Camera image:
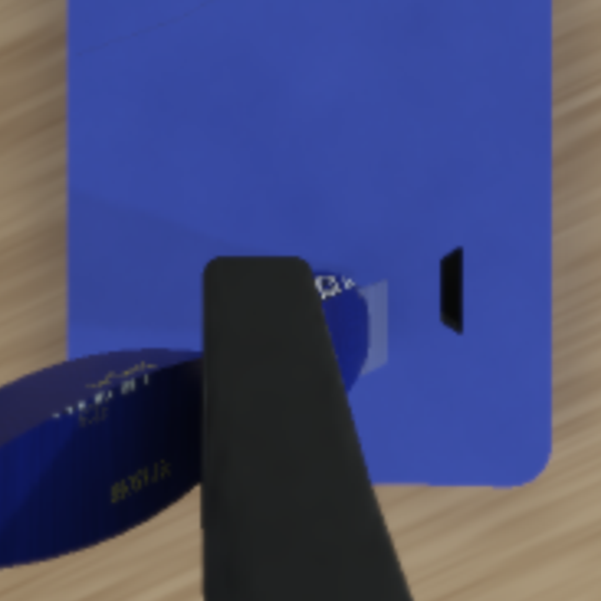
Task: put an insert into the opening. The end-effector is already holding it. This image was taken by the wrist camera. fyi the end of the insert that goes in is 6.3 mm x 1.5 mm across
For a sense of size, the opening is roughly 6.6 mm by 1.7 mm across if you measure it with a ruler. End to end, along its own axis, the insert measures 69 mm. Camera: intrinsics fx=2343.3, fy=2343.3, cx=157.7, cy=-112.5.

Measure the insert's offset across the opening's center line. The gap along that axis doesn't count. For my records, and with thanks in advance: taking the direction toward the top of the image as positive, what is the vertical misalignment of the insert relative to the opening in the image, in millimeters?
-2.1 mm
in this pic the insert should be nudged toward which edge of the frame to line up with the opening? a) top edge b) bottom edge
a
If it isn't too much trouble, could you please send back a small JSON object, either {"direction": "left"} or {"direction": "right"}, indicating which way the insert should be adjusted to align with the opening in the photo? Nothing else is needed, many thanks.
{"direction": "right"}
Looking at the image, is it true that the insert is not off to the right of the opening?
Yes
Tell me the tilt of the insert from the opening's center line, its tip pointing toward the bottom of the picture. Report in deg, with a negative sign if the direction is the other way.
2
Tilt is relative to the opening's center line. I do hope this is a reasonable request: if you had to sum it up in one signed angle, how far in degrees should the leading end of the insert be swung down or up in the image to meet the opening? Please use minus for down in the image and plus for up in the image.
+2°
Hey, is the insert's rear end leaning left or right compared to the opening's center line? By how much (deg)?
Left, 18°
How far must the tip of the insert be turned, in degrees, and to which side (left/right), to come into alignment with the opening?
18 degrees, left
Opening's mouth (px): (451, 290)
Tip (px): (378, 320)
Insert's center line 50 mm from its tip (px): (92, 445)
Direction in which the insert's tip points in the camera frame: [0.40, 0.03, 0.92]
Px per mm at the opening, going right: 13.4
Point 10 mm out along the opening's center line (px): (454, 313)
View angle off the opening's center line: 9°
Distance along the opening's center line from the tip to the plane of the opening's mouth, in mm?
Hard to tell when looking along the axis: roughly 0 to 13 mm. A look from the side would help.
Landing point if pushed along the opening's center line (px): (378, 317)
